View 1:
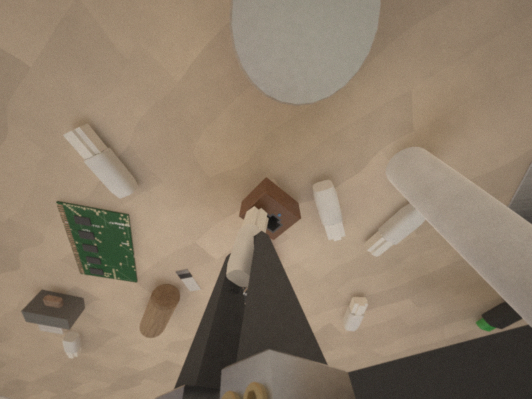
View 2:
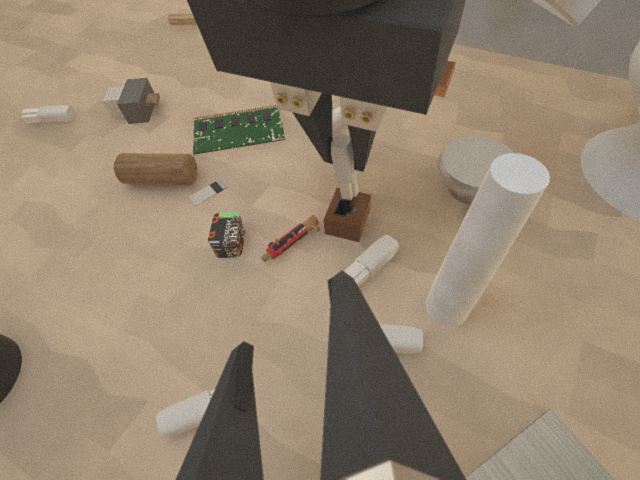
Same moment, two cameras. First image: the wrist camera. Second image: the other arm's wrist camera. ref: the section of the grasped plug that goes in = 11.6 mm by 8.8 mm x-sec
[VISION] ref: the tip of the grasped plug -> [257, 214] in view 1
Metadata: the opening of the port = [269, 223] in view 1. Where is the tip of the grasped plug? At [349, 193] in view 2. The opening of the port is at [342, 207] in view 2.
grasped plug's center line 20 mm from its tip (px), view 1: [250, 240]
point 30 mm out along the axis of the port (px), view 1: [269, 261]
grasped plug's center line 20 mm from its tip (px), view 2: [346, 170]
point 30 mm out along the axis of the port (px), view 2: [342, 175]
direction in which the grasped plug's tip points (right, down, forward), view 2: [0.17, 0.62, 0.76]
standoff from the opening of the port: 0.0029 m
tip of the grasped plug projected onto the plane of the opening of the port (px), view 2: [349, 196]
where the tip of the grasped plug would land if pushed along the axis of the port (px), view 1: [257, 211]
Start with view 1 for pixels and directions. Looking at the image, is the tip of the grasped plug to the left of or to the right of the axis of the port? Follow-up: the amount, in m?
0.0073 m left
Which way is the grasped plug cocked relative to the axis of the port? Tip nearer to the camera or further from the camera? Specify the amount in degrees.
4 degrees nearer
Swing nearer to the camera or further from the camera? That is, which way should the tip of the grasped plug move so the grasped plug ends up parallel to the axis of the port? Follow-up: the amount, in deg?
4 degrees further
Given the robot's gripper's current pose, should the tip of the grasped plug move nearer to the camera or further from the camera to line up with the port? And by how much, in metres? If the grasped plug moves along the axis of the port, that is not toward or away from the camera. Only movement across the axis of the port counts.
0.0082 m further
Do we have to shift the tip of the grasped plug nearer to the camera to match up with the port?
no
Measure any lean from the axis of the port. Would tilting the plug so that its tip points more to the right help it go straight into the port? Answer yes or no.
no
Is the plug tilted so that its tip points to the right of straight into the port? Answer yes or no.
yes
